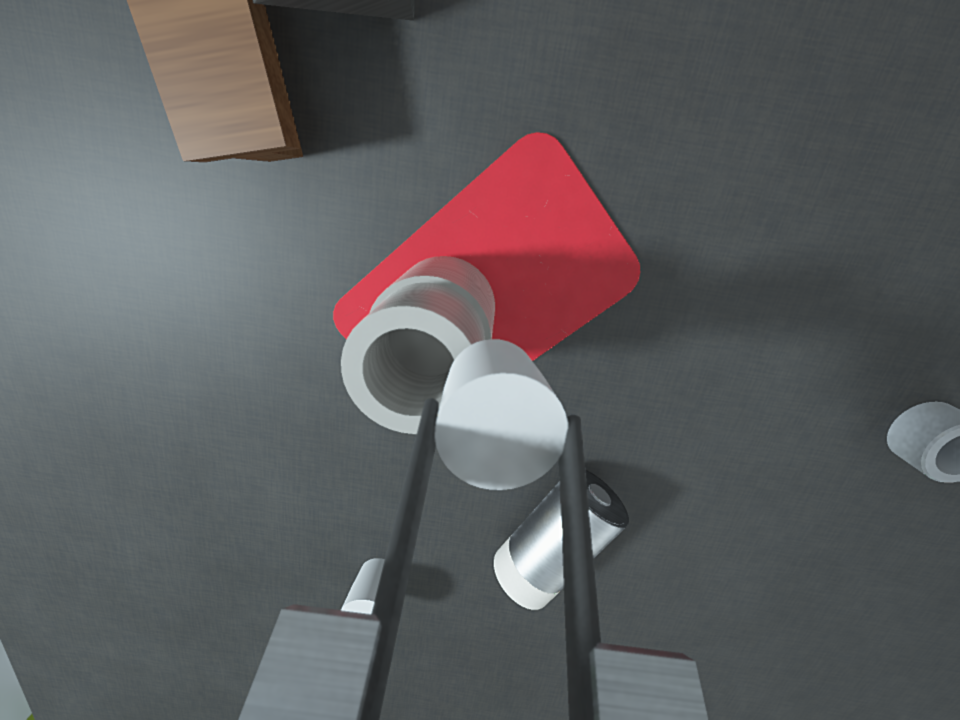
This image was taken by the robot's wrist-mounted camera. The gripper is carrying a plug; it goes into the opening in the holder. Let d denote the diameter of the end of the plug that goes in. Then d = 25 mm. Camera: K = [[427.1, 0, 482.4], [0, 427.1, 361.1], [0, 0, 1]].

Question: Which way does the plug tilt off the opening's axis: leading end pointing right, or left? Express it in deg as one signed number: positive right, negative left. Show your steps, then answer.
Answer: Leading end at [492, 380]
20 mm back along its center line: [498, 417]
If it were straight, that would be at [488, 420]
The difference has a component of 8.6 px right
At about 4.62 px/mm, that's 8.6 / 4.62 = 1.9 mm
Its rear end leans asin(1.9 / 20) = 5° that way, so its leading end points left
Answer: -5

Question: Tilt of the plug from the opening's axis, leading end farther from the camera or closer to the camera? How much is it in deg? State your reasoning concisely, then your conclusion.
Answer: Leading end at [492, 380]
20 mm back along its center line: [498, 417]
If it were straight, that would be at [488, 420]
The difference has a component of 4.7 px closer to the camera
At about 4.09 px/mm, that's 4.7 / 4.09 = 1.1 mm
Its rear end leans asin(1.1 / 20) = 3° that way, so its leading end points farther from the camera
Answer: 3 degrees farther
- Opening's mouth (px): [409, 374]
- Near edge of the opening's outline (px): [421, 330]
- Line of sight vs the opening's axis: 27 degrees
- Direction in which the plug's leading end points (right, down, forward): [-0.05, -0.36, 0.93]
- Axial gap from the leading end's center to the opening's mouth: 2.3 mm
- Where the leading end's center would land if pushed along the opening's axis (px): [492, 377]
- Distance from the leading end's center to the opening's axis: 22.1 mm
